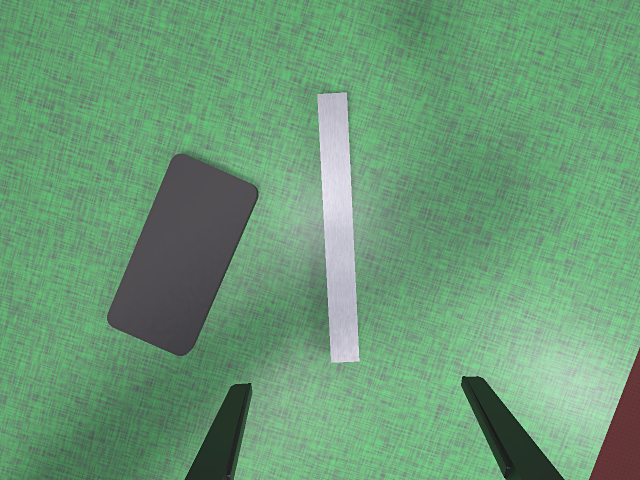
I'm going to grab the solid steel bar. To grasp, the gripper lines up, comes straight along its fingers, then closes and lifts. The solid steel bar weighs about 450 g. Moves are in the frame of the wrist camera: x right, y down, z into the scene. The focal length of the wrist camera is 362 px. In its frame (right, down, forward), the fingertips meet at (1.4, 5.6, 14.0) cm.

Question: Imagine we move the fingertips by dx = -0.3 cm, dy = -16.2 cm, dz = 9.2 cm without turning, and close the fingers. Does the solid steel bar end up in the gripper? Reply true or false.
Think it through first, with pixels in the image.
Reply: Open fingertips: (273, 76) and (399, 71)
Their height above the table: 4.3 cm
Way in: clear.
Between the pads: nothing. They close 8.4 cm to the side of it.
Answer: false

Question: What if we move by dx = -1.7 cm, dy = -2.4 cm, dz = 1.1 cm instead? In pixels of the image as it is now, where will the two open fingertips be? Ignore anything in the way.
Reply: (216, 319) and (410, 312)

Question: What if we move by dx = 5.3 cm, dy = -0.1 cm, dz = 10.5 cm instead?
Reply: (359, 323) and (479, 319)
